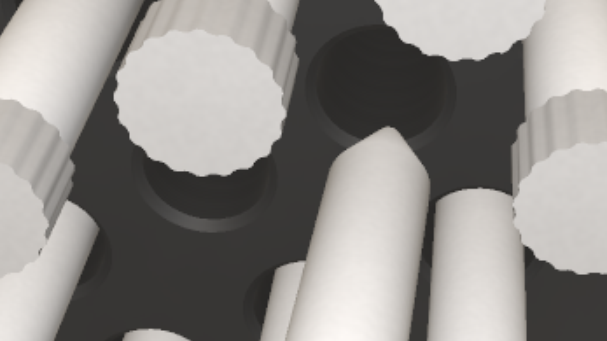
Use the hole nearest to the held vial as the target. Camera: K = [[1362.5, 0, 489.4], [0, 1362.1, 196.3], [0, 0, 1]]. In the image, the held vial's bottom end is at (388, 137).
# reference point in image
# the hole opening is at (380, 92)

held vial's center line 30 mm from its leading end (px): (349, 330)
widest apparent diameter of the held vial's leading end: 24 px
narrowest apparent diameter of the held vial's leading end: 21 px
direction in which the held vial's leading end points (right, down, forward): [0.04, -0.56, 0.83]
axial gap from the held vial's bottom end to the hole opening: 3 mm
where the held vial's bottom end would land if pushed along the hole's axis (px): (390, 123)
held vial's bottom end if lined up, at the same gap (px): (378, 106)
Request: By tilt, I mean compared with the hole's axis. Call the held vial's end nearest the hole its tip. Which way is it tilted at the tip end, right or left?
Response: right
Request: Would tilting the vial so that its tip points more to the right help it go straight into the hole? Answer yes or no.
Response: no
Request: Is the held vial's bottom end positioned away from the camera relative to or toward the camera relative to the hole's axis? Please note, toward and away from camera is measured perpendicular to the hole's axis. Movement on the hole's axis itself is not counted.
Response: away
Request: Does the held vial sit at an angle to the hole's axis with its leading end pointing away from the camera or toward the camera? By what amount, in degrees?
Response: 0°
